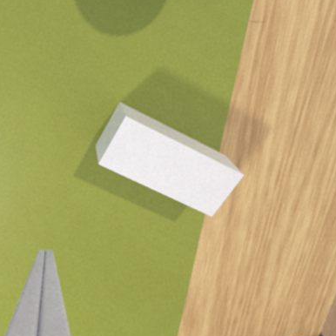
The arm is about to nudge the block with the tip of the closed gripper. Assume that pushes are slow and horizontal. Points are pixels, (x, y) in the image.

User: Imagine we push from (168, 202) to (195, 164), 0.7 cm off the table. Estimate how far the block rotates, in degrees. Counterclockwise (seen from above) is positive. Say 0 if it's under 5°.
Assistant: 28
